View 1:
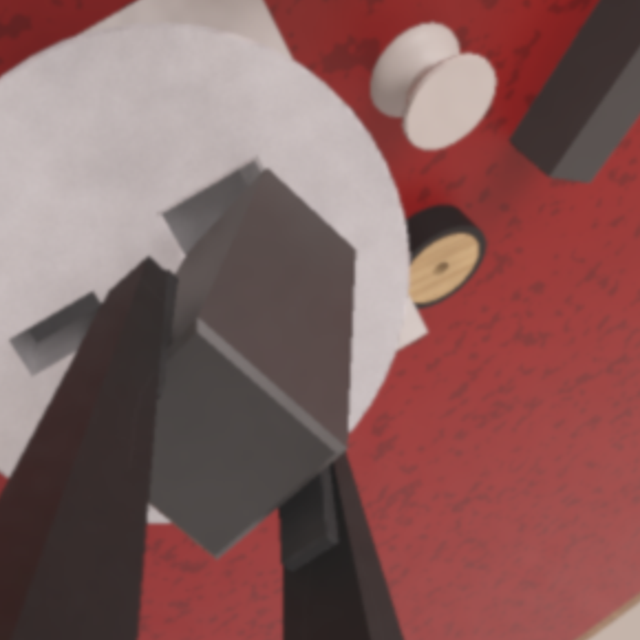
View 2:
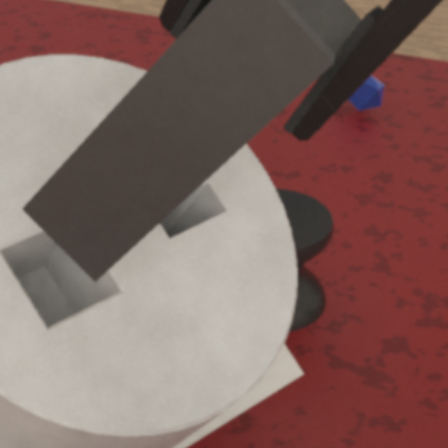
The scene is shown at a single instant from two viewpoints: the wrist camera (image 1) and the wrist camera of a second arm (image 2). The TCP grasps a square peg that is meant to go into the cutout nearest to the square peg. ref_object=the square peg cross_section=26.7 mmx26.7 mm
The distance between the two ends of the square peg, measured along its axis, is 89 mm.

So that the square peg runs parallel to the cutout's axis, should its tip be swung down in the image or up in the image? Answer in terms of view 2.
up
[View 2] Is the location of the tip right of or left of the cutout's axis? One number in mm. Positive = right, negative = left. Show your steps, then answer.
Tip at [79, 225], cutout at [62, 269]
Gap along the axis ≈ 28.1 mm
Pushed straight in, it lands at [51, 268]
Its miss has a component of 11.1 px left
Scale that way ≈ 3.32 px/mm
Offset = 11.1 / 3.32 = 3.3 mm
Final answer: -3.3
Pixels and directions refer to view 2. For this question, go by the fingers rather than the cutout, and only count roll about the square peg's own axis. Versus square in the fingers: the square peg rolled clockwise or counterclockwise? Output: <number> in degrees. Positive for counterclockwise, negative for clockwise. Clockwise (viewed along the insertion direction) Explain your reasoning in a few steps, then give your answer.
Across its tip, its midline runs from [46, 192] to [111, 257]
Square in the fingers, that would run from [48, 190] to [109, 259]
So it's rolled about 6° counterclockwise
Final answer: 6
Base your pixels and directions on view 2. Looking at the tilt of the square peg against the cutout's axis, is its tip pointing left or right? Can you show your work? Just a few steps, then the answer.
Tip at [79, 225]
50 mm back along its center line: [195, 108]
If it were straight, that would be at [143, 123]
The difference has a component of 58.7 px right
At about 4.11 px/mm, that's 58.7 / 4.11 = 14.3 mm
Its tail end leans asin(14.3 / 50) = 17° that way, so its tip points left
Final answer: left
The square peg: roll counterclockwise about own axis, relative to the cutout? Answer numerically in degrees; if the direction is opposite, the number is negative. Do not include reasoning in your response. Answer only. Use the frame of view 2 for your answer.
20
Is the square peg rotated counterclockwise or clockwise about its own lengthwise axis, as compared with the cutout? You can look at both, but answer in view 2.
counterclockwise
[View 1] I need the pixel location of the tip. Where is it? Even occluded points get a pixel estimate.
[271, 249]
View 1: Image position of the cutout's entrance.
[234, 233]
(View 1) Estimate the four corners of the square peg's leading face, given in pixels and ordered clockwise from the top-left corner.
[267, 172], [349, 248], [274, 321], [194, 250]
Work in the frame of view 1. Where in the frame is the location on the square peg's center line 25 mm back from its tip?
[258, 287]
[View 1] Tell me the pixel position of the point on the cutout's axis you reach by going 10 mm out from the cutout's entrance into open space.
[241, 239]
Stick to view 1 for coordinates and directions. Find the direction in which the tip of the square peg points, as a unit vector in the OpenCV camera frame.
[0.15, -0.40, 0.91]
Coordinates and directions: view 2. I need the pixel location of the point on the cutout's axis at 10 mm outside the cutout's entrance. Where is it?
[72, 255]
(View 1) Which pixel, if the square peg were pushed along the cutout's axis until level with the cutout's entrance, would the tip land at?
[247, 233]
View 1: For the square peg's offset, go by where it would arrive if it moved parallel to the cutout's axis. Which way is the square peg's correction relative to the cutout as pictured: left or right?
Left
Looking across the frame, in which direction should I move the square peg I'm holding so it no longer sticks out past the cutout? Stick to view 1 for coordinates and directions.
To the left.
